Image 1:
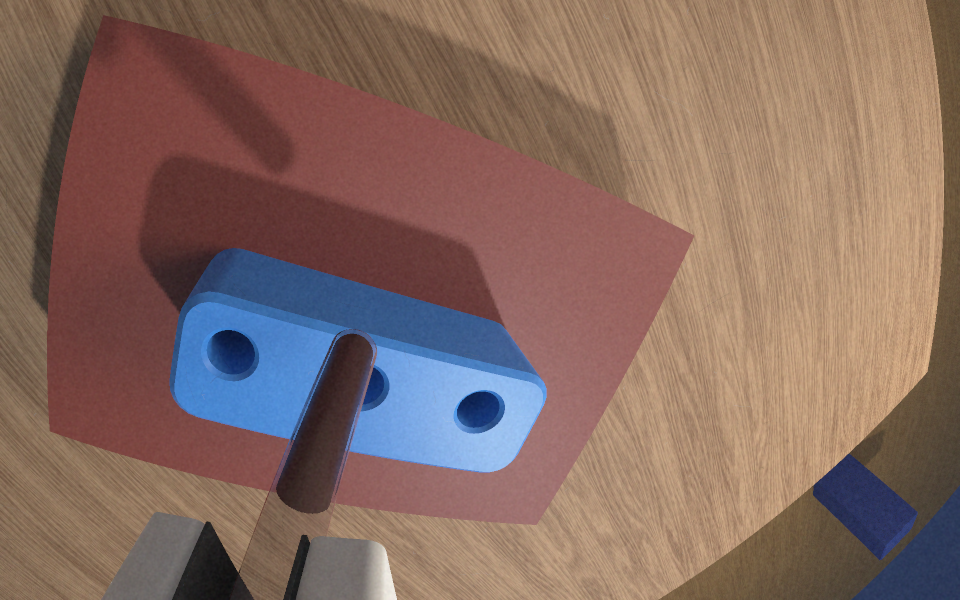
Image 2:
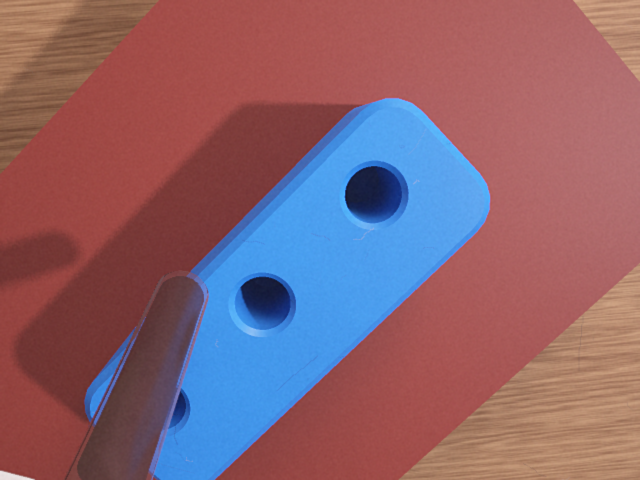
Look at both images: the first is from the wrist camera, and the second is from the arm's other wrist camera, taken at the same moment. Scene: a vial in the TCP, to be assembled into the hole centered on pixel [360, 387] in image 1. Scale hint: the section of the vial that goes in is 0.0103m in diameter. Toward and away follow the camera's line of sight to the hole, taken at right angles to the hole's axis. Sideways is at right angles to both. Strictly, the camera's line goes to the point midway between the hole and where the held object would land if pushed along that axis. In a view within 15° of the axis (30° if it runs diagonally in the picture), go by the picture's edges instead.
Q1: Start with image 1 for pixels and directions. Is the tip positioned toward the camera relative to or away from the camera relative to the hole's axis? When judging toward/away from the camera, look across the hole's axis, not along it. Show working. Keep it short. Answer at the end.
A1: Image 1: tip at (355, 347), hole at (360, 387)
Image 2: tip at (183, 291), hole at (262, 305)
Let g be the gap along the axis, d the offset away from image 1's camera, and s the offset to the right in image 1
s ≈ -0.1 mm
In image 1 it looks -9.0 mm out along the axis: 0.54 g + 0.84 d = -9.0
In image 2 it looks -15.8 mm across the axis (right is positive): 0.98 d + 0.2 s = -15.8
Solving: g = 8.4 mm, d = -16.1 mm
Answer: Toward

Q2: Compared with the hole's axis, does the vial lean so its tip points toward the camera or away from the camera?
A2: Toward
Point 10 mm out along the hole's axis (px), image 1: (364, 410)
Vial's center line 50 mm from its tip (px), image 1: (291, 529)
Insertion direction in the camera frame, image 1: [-0.27, -0.39, 0.88]
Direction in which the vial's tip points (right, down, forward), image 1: [0.00, -0.46, 0.89]
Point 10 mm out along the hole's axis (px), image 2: (259, 321)
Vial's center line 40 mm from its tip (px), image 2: (119, 452)
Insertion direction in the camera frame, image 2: [-0.05, -0.20, 0.98]
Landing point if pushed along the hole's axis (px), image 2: (191, 279)
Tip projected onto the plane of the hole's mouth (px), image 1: (353, 330)

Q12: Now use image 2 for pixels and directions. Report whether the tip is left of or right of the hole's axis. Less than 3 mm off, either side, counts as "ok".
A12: Left

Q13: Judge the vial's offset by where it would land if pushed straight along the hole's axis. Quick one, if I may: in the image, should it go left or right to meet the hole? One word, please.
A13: right
